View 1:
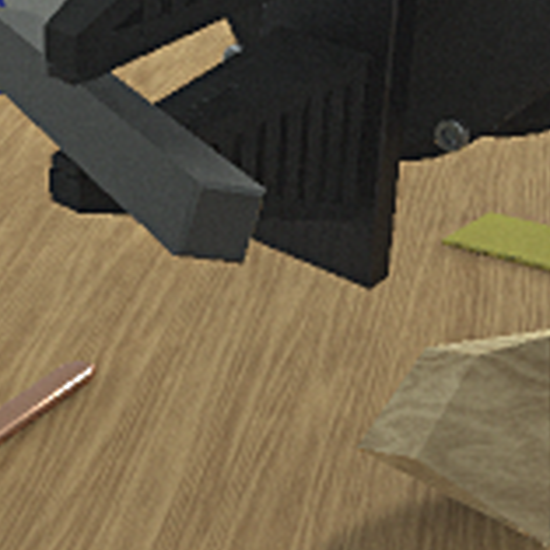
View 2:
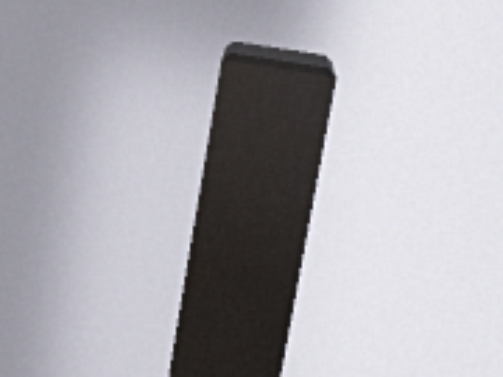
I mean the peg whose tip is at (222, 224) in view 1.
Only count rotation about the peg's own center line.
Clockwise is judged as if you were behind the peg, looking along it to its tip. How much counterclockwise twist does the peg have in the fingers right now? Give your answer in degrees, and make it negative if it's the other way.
19.3
